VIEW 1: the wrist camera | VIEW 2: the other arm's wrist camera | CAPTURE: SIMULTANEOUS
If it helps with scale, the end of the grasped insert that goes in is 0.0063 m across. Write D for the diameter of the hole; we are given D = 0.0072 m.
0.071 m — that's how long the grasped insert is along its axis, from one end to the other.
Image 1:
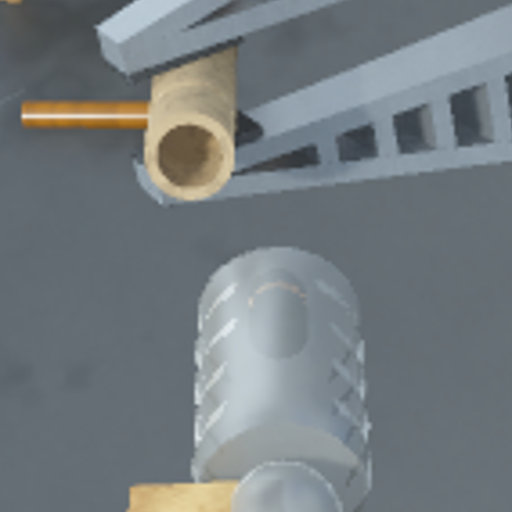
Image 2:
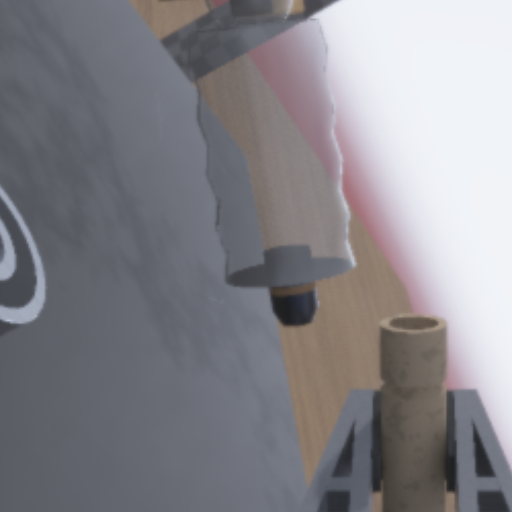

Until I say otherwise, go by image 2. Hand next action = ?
Swing the grasped insert's tail end 6 deg to the right, pivoting on its tip. Move the grasped insert 16 mm to the right and 5 mm further from the camera. Then guide it straight in.
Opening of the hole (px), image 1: (189, 156)
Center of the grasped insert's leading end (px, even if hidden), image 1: (277, 284)
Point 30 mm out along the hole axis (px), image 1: (180, 278)
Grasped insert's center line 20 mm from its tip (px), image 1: (280, 387)
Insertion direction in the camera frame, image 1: [0.00, -0.63, 0.78]
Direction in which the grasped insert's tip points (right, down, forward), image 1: [-0.01, -0.71, 0.71]
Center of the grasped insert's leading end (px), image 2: (297, 322)
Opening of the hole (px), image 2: (413, 322)
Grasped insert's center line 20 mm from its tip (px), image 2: (275, 172)
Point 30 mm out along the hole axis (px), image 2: (413, 101)
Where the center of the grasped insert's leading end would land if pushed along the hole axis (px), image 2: (298, 335)
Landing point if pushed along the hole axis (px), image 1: (277, 277)
